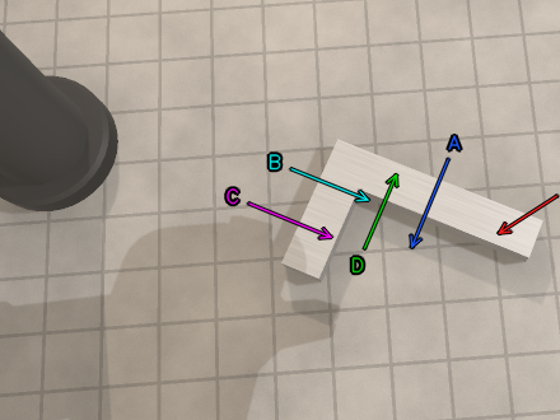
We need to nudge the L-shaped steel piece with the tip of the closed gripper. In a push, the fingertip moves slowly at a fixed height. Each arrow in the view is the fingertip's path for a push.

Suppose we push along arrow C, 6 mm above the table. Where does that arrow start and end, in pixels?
From (248, 203) to (330, 237)

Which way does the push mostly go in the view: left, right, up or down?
right

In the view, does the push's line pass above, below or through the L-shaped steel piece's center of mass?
Below it

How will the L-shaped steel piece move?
It slides, and turns counterclockwise by about 10° (seen from above).
